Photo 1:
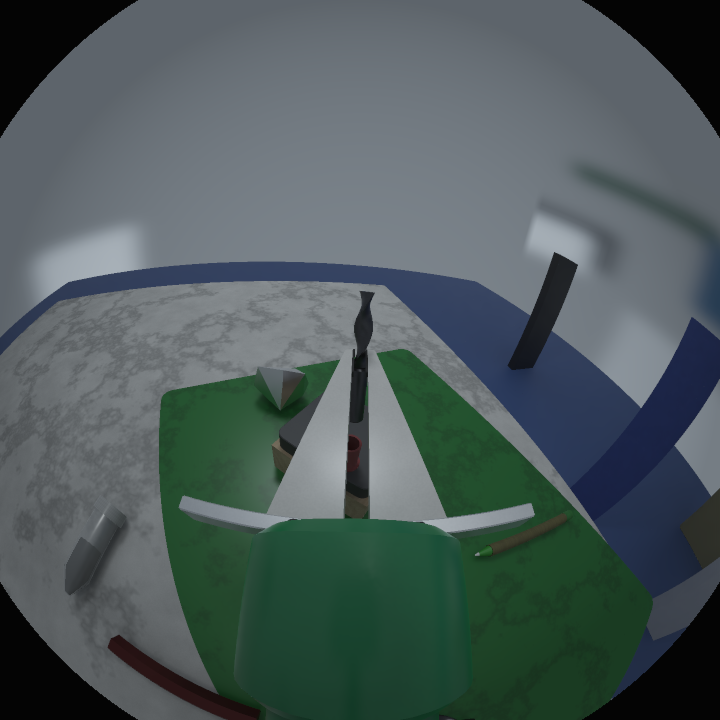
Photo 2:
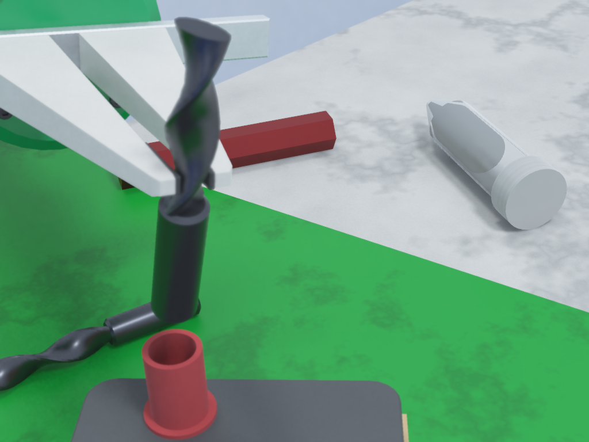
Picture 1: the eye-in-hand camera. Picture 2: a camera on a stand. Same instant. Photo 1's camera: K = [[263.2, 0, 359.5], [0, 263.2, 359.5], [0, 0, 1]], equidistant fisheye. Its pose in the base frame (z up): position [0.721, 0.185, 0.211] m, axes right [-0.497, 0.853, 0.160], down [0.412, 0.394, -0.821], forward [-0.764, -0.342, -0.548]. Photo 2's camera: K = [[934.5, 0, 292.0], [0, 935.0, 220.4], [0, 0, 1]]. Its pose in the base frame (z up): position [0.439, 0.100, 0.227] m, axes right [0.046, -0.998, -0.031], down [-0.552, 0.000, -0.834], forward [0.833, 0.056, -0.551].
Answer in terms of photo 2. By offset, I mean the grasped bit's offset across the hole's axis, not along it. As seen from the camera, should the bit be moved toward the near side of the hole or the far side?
far
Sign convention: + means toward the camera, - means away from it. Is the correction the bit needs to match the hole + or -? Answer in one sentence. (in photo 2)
The correction is -.
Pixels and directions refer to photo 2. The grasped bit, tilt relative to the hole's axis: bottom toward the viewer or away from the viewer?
Away
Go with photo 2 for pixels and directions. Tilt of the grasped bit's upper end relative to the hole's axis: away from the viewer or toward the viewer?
Toward
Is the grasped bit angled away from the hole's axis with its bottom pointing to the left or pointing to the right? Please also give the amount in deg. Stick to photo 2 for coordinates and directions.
Left, 8 deg
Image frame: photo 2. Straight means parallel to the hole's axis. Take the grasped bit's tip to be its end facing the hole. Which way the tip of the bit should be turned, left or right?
It should be turned to the right.
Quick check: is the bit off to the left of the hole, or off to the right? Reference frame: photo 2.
It's off to the right.
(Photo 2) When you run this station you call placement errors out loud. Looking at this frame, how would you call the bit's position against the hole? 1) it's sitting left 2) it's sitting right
2
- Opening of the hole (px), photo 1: (350, 443)
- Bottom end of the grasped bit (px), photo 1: (354, 419)
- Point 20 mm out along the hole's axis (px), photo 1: (355, 423)
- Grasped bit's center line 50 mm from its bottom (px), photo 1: (361, 343)
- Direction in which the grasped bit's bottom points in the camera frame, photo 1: [-0.09, 0.95, 0.30]
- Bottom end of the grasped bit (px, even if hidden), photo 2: (173, 307)
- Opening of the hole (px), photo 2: (172, 348)
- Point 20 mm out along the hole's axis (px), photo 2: (163, 285)
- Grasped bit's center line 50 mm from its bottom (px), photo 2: (189, 153)
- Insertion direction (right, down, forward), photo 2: [0.03, 0.83, 0.55]
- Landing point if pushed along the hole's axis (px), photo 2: (180, 362)
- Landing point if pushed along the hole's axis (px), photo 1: (350, 436)
